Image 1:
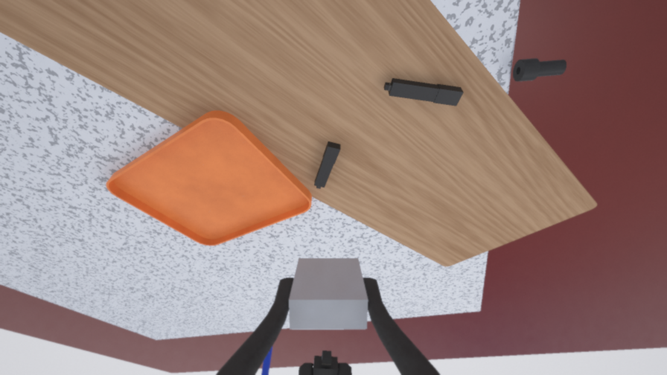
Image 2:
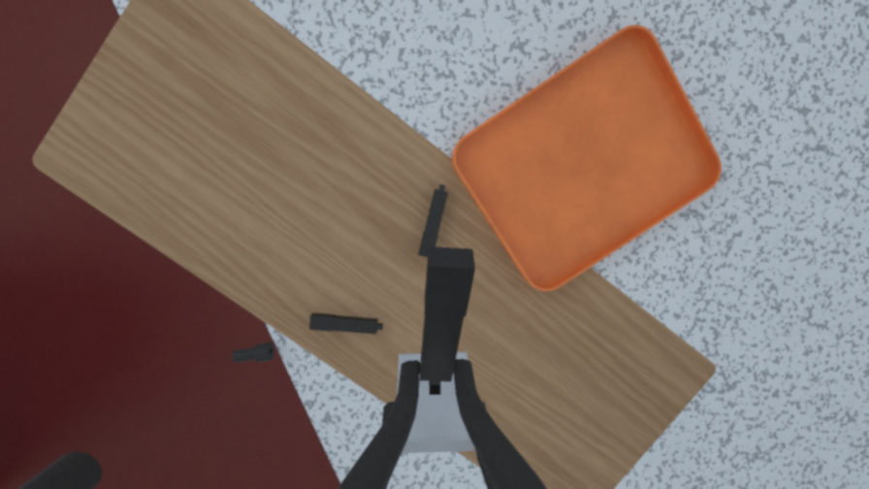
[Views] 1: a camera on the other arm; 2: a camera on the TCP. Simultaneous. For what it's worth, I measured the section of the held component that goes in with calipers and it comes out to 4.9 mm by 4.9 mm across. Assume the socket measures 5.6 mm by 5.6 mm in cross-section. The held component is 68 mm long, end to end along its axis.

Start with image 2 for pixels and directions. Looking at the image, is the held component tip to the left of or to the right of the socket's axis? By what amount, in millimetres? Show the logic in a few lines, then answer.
Tip at (434, 379), socket at (434, 389)
Gap along the axis ≈ 25.5 mm
Pushed straight in, it lands at (435, 405)
Its miss has a component of 0.0 px right
Scale that way ≈ 2.13 px/mm
Offset = 0.0 / 2.13 = 0.0 mm
=> 0.0 mm
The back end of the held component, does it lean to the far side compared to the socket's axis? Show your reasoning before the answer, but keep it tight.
If it were straight, the held component would be seen about 26° from end-on
It's seen about 31° from end-on
Its back end leans 31 - 26 = 5° to the far side, so its tip points to the near side
=> yes
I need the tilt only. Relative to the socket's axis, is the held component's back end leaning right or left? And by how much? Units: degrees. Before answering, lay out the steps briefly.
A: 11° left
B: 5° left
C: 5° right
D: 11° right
Tip at (434, 379)
50 mm back along its center line: (445, 297)
If it were straight, that would be at (432, 306)
The difference has a component of 14.1 px right
At about 3.09 px/mm, that's 14.1 / 3.09 = 4.6 mm
Its back end leans asin(4.6 / 50) = 5° that way, so its tip points left
=> C
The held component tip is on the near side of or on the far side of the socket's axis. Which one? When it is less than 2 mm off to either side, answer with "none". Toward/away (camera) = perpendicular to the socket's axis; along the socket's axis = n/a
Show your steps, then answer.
Image 2: tip at (434, 379), socket at (434, 389)
Image 1: tip at (327, 354), socket at (327, 302)
Let g be the gap along the axis, d the offset away from image 2's camera, and s the offset to the right in image 2
s ≈ 0.0 mm
In image 2 it looks 3.7 mm out along the axis: 0.42 g + 0.91 d = 3.7
In image 1 it looks 25.5 mm out along the axis: 0.84 g - 0.55 d = 25.5
Solving: g = 25.4 mm, d = -7.6 mm
=> near side
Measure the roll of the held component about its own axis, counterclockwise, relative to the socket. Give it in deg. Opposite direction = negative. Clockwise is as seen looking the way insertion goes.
-1
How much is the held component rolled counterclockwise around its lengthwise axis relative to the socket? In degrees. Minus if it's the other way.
-1
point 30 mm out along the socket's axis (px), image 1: (327, 350)
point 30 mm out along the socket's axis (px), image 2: (433, 357)
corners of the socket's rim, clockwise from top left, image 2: (428, 383), (440, 383), (440, 394), (429, 395)
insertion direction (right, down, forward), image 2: [0.02, 0.72, 0.70]
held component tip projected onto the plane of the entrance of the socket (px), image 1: (327, 310)
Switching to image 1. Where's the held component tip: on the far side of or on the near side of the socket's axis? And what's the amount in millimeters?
near side, 7.6 mm
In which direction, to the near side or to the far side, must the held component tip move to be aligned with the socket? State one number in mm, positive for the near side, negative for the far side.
-7.6
